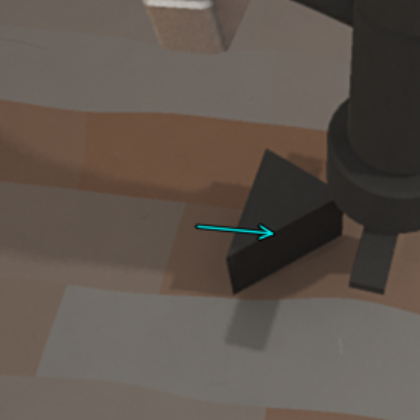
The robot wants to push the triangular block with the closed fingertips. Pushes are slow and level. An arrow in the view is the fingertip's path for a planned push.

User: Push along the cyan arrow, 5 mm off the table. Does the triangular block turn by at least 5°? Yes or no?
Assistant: No
